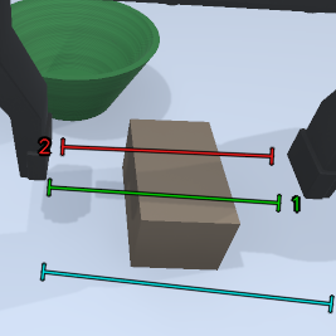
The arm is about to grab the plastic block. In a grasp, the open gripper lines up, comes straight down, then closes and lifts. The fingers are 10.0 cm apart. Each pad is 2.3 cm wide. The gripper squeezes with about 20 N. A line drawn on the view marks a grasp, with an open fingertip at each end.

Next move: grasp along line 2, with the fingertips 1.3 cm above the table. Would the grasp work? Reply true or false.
true
